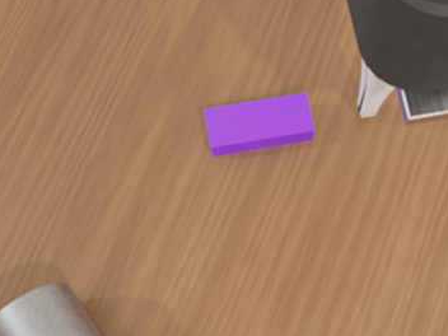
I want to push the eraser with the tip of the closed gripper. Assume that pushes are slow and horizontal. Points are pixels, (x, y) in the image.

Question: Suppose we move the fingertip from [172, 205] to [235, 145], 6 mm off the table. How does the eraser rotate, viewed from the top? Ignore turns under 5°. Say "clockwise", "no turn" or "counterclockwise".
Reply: clockwise
